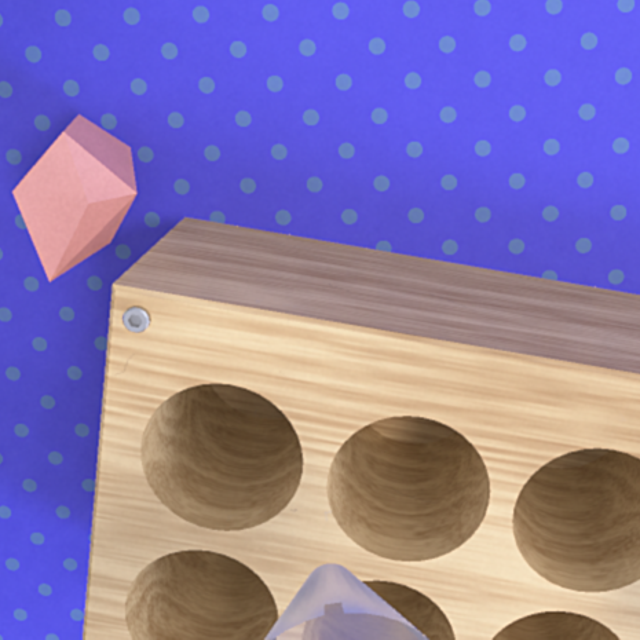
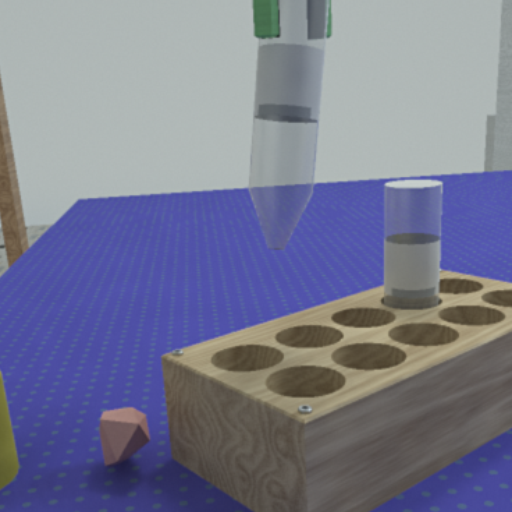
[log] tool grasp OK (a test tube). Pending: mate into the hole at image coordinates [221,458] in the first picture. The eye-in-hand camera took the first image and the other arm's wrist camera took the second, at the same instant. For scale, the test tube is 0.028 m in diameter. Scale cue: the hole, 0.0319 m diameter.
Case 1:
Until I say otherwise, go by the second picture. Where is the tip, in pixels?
(276, 248)
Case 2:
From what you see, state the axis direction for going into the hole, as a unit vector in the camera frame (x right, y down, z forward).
[0.05, 0.94, 0.33]
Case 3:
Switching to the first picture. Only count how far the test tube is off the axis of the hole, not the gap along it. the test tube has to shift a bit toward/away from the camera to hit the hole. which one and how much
away, 10.8 mm
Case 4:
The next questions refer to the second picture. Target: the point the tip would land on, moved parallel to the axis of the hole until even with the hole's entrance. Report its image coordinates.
(280, 338)
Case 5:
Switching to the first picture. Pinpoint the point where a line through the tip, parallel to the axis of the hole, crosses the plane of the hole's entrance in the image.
(355, 448)
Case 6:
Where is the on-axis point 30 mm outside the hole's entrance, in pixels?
(180, 548)
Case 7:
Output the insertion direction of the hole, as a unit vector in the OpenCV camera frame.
[0.04, -0.27, 0.96]
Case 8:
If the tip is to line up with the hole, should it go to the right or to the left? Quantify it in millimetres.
23.8 mm left
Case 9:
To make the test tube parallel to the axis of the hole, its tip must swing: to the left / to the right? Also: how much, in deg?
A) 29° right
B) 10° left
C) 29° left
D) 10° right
D
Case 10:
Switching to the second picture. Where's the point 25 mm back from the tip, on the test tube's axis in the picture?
(280, 191)
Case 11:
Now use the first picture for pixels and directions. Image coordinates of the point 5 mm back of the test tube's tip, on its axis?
(332, 605)
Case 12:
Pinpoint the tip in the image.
(329, 583)
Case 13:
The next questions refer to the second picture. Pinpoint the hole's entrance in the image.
(247, 357)
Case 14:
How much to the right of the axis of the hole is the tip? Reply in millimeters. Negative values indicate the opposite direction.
15.2
